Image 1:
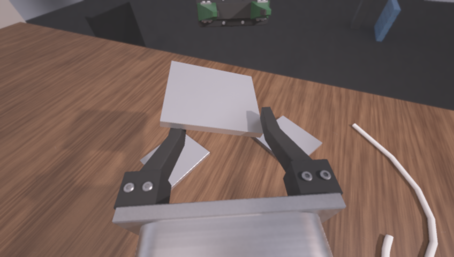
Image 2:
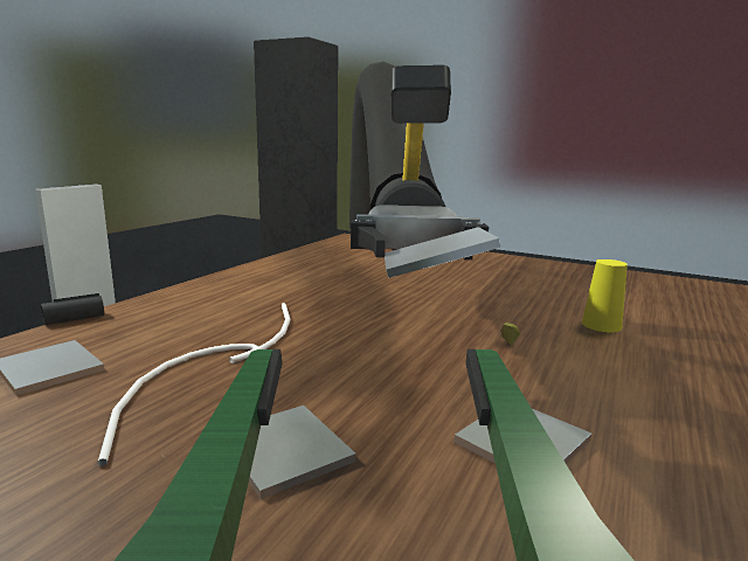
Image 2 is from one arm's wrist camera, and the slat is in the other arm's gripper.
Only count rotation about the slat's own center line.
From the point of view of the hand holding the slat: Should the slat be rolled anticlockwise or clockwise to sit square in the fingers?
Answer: Anticlockwise
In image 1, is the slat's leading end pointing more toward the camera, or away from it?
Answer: Away
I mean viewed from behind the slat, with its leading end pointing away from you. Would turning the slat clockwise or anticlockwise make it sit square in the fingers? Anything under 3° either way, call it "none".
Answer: Anticlockwise
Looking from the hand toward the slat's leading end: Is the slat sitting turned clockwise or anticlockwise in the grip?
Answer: Clockwise
